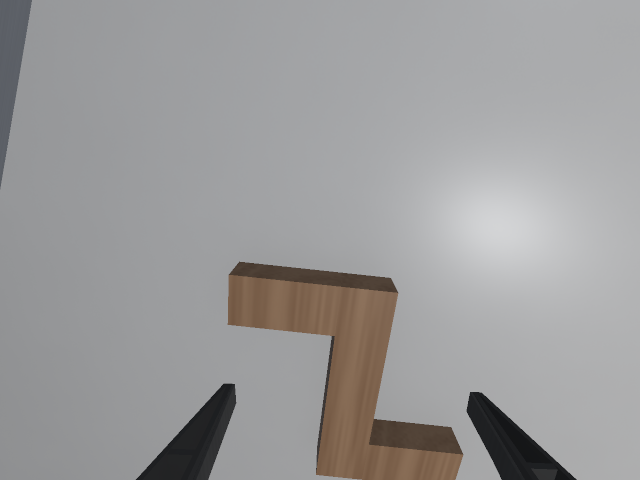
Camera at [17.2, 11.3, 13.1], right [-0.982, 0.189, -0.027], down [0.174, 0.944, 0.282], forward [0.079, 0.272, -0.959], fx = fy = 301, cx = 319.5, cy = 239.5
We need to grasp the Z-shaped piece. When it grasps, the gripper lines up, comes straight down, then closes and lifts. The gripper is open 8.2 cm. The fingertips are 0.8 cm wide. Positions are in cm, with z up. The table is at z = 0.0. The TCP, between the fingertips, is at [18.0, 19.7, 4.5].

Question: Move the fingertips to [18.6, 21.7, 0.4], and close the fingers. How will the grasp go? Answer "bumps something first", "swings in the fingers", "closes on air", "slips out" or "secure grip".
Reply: secure grip

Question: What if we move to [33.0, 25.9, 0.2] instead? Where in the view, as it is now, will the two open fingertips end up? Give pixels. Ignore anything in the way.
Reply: [39, 457] and [177, 462]

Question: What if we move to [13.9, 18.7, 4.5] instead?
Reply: [342, 354] and [590, 362]

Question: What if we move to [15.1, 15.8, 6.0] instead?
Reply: [283, 307] and [598, 316]

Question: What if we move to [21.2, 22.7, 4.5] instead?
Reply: [177, 465] and [387, 474]
